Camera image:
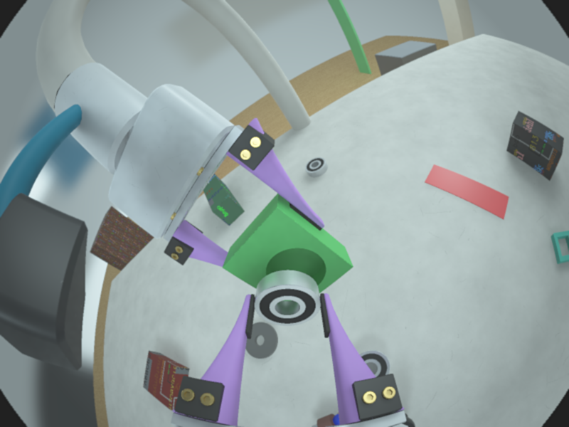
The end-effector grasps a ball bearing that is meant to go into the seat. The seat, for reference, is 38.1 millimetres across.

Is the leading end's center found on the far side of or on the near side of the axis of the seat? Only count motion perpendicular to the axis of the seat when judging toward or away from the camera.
far side

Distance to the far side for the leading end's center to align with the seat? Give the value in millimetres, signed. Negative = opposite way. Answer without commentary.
-6.5

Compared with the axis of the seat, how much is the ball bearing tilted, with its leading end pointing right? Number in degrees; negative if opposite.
0

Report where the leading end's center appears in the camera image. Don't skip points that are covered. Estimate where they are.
(287, 293)

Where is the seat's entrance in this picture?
(296, 272)

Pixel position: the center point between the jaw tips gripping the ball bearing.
(287, 297)

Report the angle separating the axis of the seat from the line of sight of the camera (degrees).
41

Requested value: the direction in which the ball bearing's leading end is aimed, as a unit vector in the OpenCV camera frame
[0.00, -0.42, 0.91]

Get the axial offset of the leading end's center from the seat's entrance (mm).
11.5

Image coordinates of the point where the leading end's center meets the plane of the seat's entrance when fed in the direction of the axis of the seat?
(287, 280)
